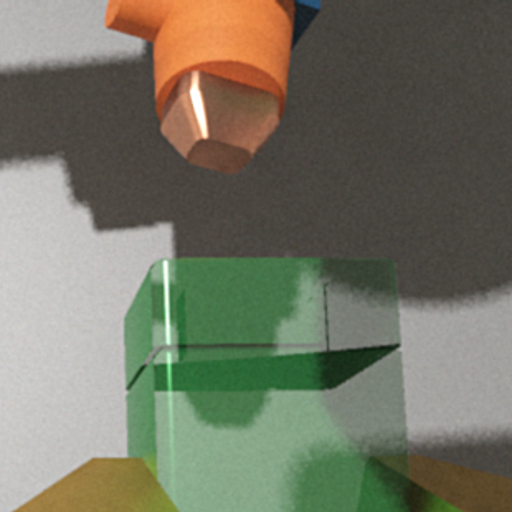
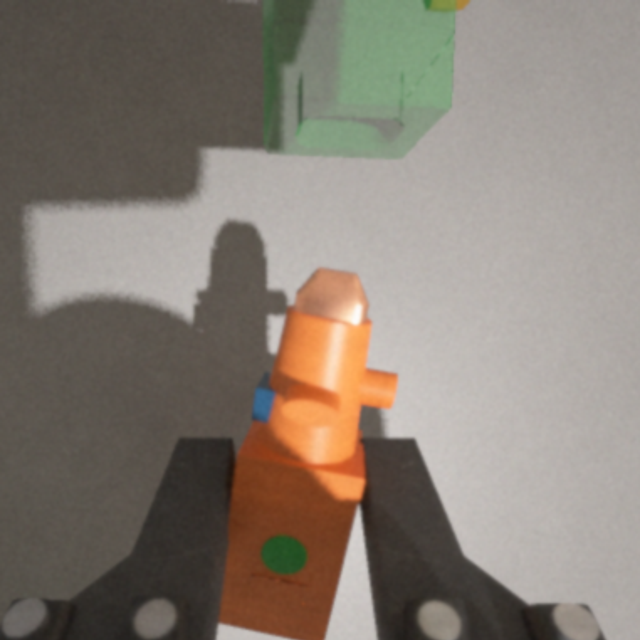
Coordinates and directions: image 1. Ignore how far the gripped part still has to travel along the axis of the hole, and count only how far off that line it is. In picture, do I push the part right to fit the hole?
Yes
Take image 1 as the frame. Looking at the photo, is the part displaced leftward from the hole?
Yes
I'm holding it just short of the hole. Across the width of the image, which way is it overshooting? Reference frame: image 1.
To the left.
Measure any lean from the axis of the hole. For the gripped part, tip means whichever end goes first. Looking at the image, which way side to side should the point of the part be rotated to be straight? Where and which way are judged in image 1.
Right
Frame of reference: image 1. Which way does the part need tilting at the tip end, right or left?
Right
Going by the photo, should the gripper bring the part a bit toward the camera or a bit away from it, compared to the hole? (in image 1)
A bit toward the camera, 6.4 mm.
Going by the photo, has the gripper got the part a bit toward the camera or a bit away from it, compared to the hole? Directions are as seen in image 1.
A bit away from the camera, 6.4 mm.
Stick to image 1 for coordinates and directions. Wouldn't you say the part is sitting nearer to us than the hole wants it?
No
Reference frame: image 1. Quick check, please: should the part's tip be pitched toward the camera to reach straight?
No
